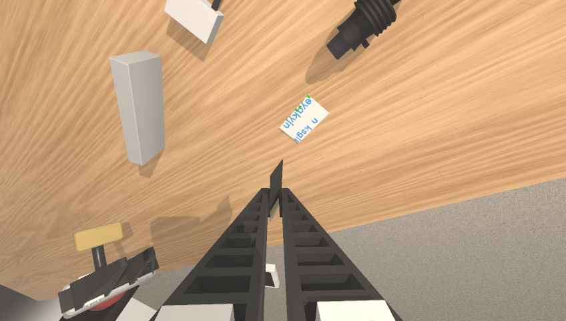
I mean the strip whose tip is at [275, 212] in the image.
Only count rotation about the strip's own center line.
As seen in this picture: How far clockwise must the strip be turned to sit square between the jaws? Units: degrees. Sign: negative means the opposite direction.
-25

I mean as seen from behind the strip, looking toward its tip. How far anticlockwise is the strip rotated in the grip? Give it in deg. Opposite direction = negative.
-25
